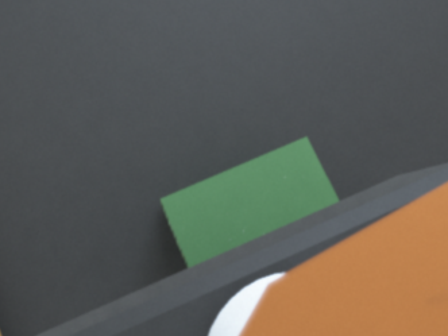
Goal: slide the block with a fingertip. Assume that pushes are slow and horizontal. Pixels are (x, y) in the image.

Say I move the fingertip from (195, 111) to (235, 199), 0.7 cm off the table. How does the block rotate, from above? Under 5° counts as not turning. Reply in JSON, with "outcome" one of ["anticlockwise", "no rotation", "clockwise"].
{"outcome": "no rotation"}
